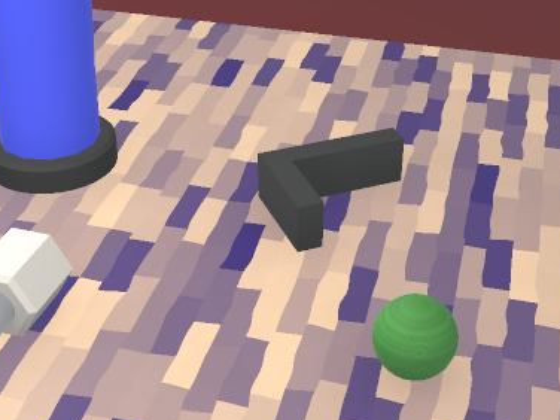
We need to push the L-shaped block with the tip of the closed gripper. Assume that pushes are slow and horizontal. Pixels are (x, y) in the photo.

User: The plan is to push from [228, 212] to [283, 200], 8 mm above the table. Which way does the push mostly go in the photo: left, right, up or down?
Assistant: right

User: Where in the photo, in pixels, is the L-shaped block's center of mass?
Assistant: [319, 180]

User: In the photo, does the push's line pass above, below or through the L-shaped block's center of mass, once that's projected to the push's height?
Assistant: Through it

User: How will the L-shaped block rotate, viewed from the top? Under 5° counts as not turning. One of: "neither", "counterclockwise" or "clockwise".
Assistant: neither
